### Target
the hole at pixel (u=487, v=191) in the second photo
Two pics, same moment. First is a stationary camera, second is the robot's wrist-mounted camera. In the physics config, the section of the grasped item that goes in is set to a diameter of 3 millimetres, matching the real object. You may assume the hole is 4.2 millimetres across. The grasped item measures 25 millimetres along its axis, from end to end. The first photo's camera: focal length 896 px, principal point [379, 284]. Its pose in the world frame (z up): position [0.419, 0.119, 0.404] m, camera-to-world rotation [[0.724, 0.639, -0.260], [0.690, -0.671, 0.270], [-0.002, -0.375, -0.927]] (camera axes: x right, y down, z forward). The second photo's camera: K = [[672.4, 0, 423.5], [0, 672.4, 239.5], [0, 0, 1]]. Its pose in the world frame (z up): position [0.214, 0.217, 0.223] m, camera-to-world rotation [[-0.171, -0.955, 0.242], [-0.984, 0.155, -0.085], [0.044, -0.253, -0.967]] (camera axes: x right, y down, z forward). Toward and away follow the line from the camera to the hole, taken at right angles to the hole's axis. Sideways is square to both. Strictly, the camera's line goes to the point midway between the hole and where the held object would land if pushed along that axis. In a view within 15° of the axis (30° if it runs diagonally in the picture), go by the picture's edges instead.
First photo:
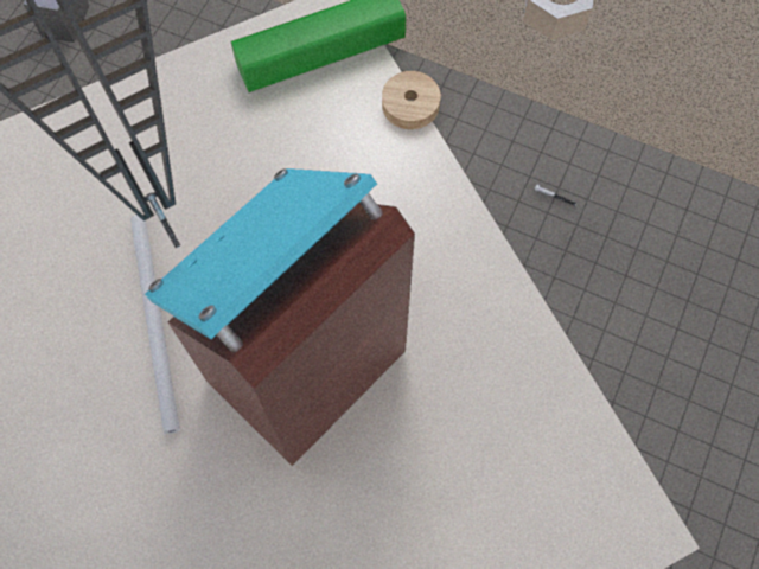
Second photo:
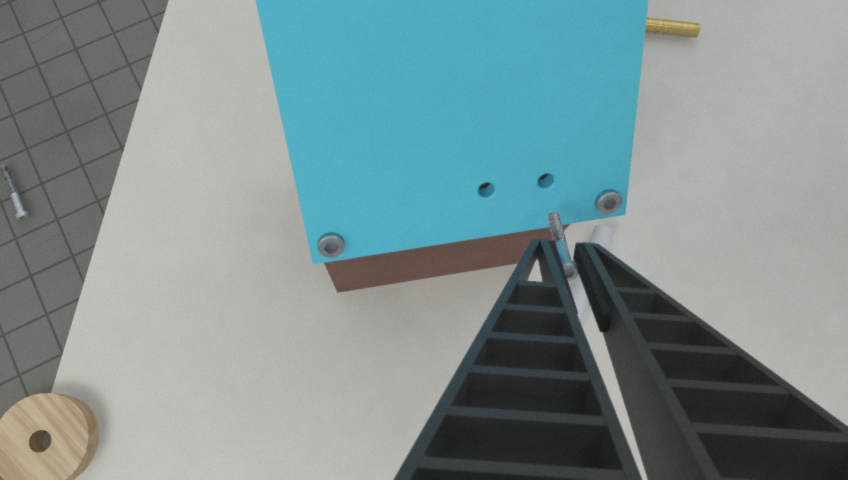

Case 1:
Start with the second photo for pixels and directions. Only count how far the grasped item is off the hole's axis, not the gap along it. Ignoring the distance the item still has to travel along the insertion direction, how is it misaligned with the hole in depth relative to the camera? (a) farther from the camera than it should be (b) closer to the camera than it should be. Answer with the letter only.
a
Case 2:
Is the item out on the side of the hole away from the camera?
Yes
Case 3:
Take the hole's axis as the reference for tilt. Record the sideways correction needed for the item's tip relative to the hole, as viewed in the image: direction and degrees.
Left, 8.6°
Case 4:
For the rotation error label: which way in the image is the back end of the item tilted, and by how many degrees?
Left, 8.6°
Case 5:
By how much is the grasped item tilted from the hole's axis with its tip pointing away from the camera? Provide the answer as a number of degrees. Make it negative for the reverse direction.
7.9
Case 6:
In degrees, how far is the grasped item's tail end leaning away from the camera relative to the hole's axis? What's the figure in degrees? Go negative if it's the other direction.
-7.9
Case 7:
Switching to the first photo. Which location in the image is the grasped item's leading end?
[178, 246]
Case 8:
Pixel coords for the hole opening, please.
[220, 238]
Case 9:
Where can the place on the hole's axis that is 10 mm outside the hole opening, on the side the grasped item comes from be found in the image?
[204, 220]
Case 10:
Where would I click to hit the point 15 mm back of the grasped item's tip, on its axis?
[160, 215]
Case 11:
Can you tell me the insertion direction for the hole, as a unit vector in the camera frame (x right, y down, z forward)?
[0.55, 0.73, 0.41]
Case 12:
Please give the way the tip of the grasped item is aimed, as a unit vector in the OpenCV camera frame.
[0.37, 0.83, 0.41]
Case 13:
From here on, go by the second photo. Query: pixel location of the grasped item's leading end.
[553, 216]
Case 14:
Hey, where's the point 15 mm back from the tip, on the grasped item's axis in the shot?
[561, 249]
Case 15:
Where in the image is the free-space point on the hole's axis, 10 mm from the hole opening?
[497, 212]
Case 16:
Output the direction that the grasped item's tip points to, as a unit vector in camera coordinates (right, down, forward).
[0.04, -0.52, 0.86]
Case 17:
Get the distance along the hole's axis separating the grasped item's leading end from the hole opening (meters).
0.0078
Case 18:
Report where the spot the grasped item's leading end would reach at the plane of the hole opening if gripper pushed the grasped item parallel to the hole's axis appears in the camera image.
[543, 200]
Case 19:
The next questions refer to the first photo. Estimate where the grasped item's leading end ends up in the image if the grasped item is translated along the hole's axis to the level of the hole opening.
[190, 260]
